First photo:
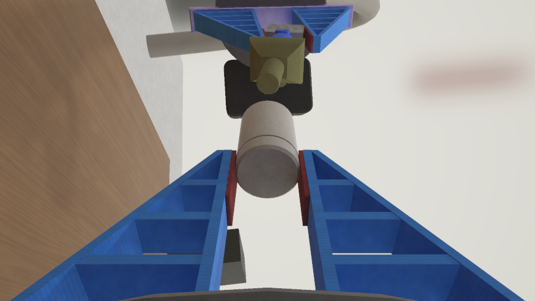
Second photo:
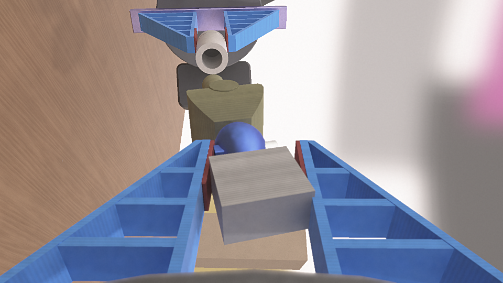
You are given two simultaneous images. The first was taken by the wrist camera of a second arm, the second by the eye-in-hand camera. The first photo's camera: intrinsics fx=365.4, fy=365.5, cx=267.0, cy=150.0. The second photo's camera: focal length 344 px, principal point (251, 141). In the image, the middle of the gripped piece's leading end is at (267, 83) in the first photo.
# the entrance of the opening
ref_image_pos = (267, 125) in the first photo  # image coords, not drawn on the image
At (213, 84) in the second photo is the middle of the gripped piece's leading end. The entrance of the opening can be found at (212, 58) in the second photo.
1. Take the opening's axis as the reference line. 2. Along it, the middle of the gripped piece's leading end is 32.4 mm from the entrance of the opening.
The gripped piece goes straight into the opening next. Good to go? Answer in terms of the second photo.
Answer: Not yet. Swing the gripped piece's tail end 8 deg to the left, pivoting on its tip. Then push it straight in.
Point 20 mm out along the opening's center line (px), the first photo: (267, 96)
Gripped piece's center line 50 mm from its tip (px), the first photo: (282, 46)
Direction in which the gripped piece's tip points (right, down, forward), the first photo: [-0.14, 0.51, -0.85]
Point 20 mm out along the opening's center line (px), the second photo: (212, 73)
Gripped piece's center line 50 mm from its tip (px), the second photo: (242, 154)
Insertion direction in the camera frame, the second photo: [-0.11, -0.51, 0.85]
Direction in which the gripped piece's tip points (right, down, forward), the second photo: [-0.24, -0.49, 0.83]
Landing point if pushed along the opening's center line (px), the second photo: (212, 58)
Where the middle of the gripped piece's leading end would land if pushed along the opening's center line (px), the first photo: (267, 126)
